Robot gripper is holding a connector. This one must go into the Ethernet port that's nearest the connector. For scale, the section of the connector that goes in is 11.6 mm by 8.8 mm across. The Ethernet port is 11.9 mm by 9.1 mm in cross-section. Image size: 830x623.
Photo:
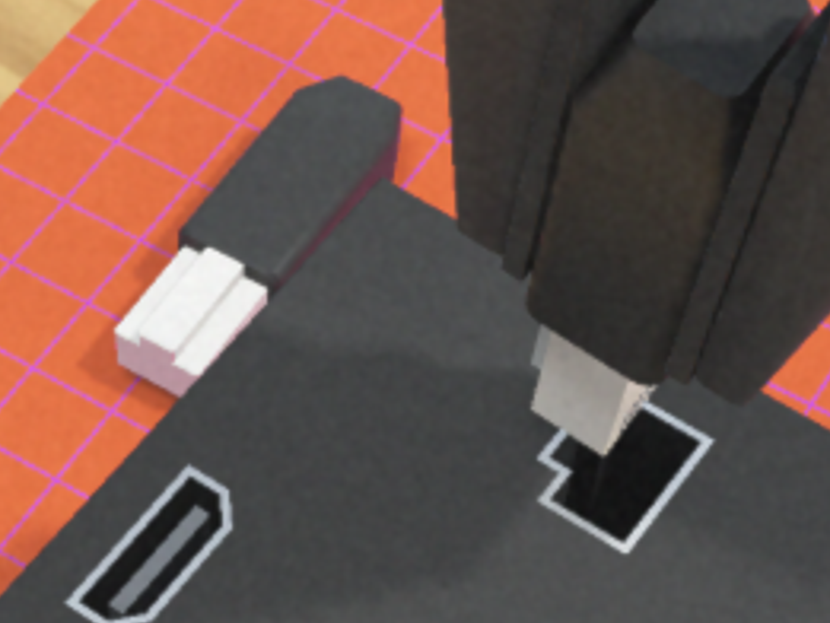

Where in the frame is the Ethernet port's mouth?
[626, 470]

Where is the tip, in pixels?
[608, 380]

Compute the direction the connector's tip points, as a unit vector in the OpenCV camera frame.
[-0.01, 0.45, 0.89]

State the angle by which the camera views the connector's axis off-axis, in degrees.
28.9 degrees

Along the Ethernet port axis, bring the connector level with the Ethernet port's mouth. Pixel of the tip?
[593, 449]

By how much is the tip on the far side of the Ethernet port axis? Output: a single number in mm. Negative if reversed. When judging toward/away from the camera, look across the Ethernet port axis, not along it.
+1

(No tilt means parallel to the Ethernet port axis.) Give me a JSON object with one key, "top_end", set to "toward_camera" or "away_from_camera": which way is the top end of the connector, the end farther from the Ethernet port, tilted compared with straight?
{"top_end": "toward_camera"}

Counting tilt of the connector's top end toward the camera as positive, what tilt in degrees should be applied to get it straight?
-6.7°

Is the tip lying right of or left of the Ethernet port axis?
Left

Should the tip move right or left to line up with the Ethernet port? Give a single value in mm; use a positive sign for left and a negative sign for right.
-3

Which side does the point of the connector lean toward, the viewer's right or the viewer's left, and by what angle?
The viewer's left, 2.8°

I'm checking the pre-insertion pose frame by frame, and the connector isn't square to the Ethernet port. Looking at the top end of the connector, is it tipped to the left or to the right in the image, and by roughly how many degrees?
To the right, about 2.8°

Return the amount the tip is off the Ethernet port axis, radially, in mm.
3 mm
